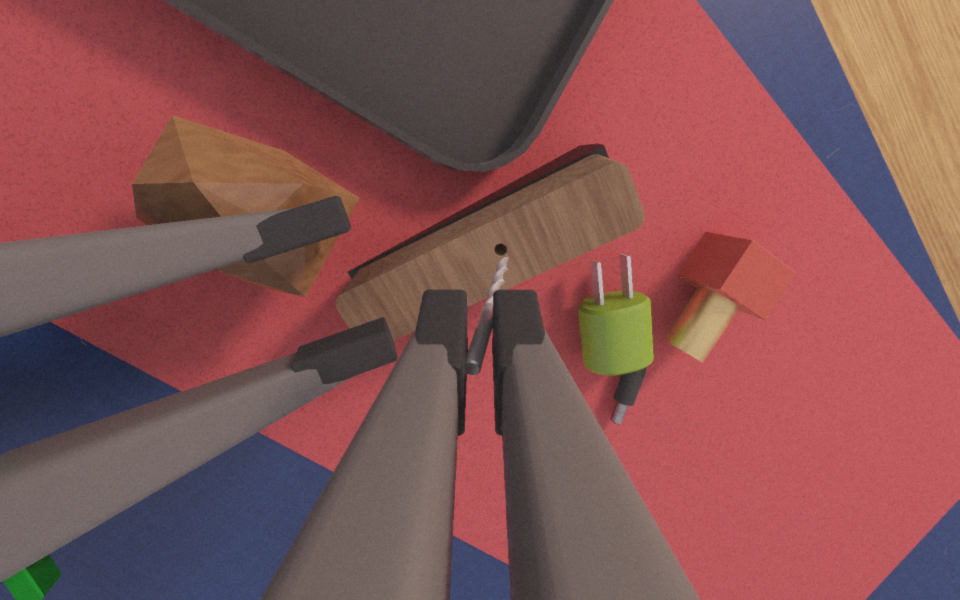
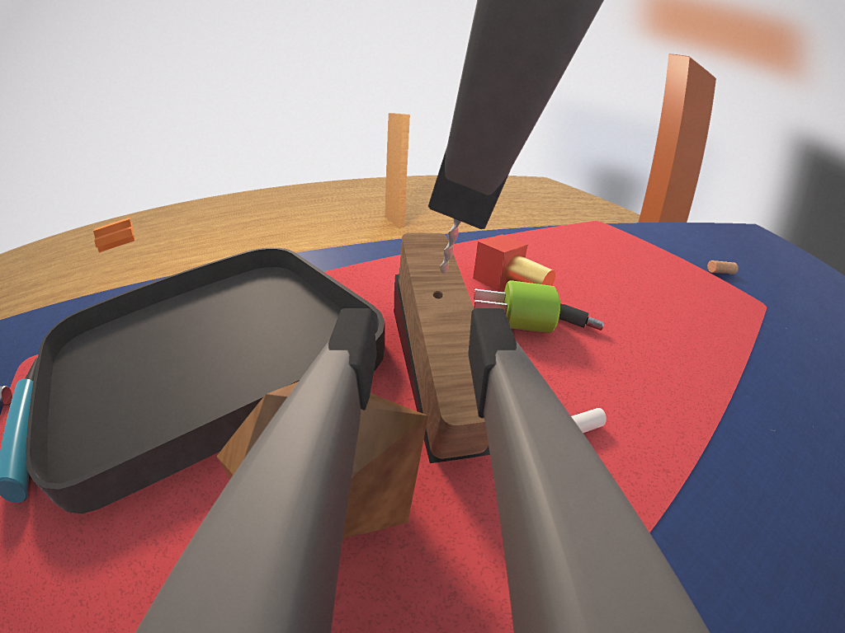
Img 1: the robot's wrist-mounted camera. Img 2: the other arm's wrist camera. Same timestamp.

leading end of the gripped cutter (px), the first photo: [504, 261]
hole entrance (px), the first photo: [500, 250]
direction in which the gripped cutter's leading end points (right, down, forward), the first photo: [0.16, -0.44, 0.88]
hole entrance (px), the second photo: [438, 294]
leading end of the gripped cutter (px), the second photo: [442, 271]
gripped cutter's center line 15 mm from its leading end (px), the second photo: [450, 243]
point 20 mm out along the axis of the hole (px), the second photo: [445, 254]
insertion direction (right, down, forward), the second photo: [-0.10, 0.69, 0.72]
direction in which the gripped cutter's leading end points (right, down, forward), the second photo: [-0.13, 0.55, 0.82]
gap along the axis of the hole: 11.7 mm
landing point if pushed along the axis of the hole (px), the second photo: [438, 293]
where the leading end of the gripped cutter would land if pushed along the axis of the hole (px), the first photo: [502, 250]

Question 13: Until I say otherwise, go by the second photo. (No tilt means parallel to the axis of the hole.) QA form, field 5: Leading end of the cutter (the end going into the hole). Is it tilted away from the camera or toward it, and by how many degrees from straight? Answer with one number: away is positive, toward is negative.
10°

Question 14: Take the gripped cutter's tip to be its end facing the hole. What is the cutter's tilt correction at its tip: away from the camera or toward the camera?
The tip needs 10° toward the camera.

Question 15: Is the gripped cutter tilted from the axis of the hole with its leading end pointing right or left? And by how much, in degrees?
left, 3°

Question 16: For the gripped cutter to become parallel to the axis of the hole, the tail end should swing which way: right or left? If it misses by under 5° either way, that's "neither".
neither

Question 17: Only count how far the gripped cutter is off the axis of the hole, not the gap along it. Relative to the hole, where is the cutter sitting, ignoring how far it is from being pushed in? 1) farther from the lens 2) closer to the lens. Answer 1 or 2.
1

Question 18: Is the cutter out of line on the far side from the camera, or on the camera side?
On the far side from the camera, 0.7 mm.
